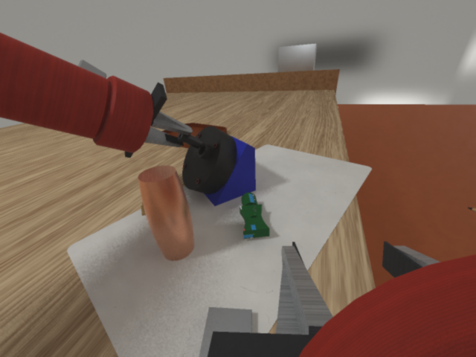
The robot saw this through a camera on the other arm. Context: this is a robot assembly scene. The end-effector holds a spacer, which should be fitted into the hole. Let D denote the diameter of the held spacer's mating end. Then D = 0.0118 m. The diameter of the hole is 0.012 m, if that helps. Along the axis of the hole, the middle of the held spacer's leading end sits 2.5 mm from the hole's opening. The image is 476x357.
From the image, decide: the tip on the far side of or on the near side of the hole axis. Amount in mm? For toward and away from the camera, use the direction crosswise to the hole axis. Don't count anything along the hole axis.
Hard to tell from this view: somewhere between 4 mm to the far side and 16 mm to the far side. I'd look again from closer, or from another side.

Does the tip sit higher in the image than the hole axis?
Yes

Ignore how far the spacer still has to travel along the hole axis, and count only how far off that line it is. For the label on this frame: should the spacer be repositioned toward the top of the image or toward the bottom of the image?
Bottom
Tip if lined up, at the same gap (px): (200, 149)
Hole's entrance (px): (201, 150)
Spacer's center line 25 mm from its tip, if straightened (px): (181, 136)
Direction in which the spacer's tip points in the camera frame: [0.75, 0.31, 0.58]
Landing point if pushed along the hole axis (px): (201, 145)
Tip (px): (199, 144)
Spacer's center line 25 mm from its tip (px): (180, 135)
